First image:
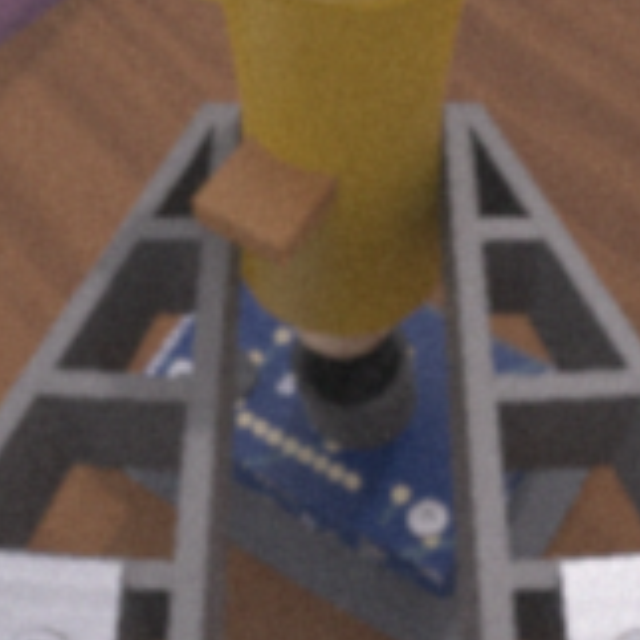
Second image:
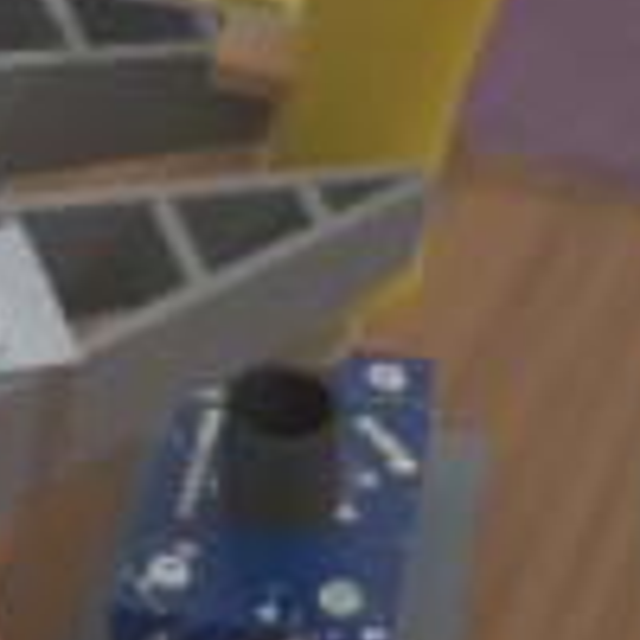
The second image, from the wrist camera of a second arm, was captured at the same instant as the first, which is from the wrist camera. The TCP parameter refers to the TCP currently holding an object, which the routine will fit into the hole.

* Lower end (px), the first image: [341, 313]
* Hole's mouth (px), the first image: [350, 359]
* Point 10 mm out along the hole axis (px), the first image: [342, 328]
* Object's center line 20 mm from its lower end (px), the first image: [341, 209]
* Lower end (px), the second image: [302, 334]
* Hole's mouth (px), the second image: [284, 404]
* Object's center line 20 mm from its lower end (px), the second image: [340, 199]
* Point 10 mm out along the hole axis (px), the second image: [287, 338]
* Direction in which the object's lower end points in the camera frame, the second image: [-0.14, 0.79, 0.60]
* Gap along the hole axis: 10 mm
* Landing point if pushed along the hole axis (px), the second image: [298, 400]
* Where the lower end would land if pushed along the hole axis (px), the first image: [350, 345]
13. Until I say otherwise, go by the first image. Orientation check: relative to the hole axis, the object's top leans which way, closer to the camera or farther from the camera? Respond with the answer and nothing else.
Farther
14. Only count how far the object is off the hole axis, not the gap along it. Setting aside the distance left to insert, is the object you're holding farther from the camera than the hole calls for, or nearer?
Farther
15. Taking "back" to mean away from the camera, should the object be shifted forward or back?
forward
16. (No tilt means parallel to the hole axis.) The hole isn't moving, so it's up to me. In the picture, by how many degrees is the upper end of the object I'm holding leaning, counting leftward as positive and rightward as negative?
-7°
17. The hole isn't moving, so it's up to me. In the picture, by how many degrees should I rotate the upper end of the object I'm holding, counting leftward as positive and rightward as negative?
7°
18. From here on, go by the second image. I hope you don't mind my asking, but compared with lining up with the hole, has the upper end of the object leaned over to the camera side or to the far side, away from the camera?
Camera side
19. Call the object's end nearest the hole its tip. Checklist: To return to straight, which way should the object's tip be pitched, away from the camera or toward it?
The tip should be pitched 2° toward the camera.
